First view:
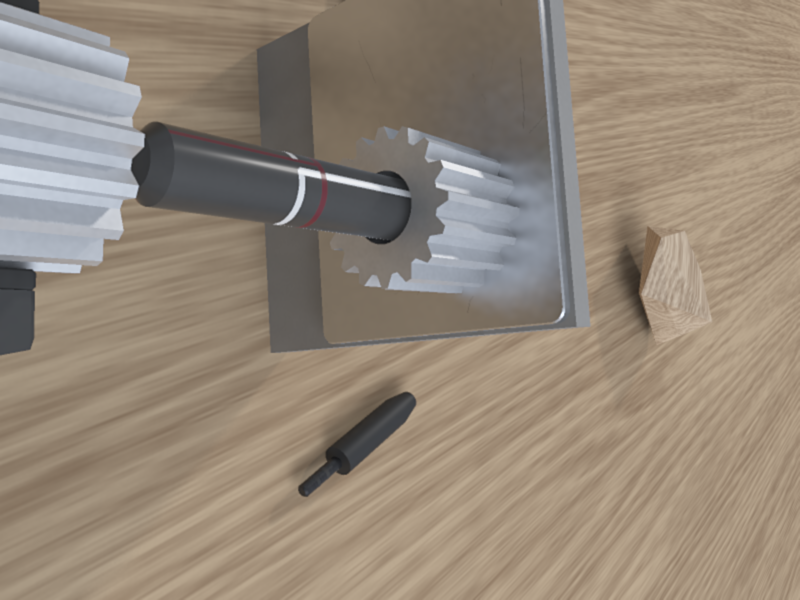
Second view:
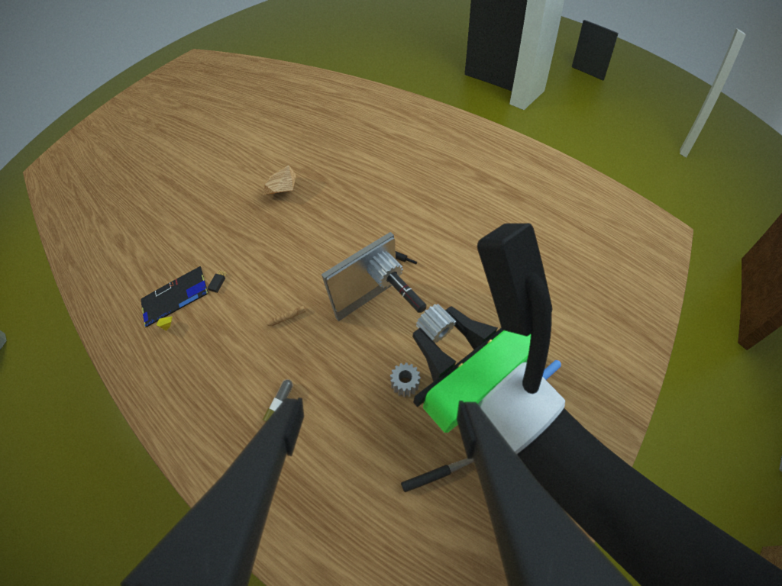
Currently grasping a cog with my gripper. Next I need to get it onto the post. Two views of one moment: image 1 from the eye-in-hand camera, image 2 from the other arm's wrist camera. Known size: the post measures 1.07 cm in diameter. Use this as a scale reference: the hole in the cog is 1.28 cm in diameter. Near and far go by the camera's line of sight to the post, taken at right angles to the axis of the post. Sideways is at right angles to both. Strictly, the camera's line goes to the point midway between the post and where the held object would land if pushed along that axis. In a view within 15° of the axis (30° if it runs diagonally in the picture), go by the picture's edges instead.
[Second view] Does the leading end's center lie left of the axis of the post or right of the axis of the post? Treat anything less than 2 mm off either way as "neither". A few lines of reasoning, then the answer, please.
Leading end at x=427, y=315, post at x=423, y=309
Gap along the axis ≈ 6.2 mm
Pushed straight on, it lands at x=423, y=310
Its miss has a component of 0.6 px left
Scale that way ≈ 1.12 px/mm
Offset = 0.6 / 1.12 = 0.5 mm
Final answer: neither

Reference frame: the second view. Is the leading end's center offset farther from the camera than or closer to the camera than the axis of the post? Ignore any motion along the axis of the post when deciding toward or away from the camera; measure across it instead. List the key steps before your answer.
The second view: leading end at x=427, y=315, post at x=423, y=309
The first view: leading end at x=80, y=155, post at x=135, y=161
Let g be the gap along the axis, d the offset away from the second view's camera, and s the offset to the right in the second view
s ≈ -0.6 mm
In the second view it looks 6.3 mm out along the axis: 0.94 g + 0.35 d = 6.3
In the first view it looks 0.4 mm across the axis (down is positive): 0.64 d + 0.76 s = 0.4
Solving: g = 6.2 mm, d = 1.3 mm
Final answer: farther
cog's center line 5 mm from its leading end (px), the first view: x=37, y=147
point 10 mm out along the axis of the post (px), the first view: x=54, y=146
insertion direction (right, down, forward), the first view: [0.65, 0.03, 0.76]
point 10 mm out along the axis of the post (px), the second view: x=430, y=317
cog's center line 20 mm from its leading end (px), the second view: x=442, y=331
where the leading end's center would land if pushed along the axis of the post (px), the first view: x=129, y=163

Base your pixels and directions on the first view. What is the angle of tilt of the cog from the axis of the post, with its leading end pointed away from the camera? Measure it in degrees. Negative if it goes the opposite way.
0
